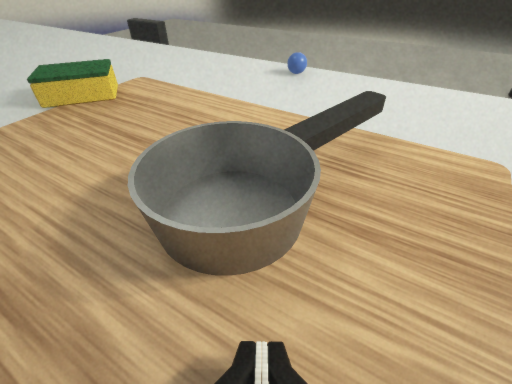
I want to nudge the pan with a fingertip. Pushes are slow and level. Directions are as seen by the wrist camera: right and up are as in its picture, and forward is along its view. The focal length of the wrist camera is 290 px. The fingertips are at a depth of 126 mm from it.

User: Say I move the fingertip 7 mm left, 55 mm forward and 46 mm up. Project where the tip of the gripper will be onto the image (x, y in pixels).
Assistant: (247, 231)

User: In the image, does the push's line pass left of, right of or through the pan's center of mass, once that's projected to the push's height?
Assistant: Through it

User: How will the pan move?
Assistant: It slides along with almost no turn.

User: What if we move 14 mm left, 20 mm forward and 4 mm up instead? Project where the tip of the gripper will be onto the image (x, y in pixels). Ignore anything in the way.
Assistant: (232, 324)

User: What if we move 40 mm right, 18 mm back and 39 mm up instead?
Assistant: (370, 276)

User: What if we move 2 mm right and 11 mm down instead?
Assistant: (266, 379)

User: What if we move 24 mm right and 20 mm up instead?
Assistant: (317, 307)
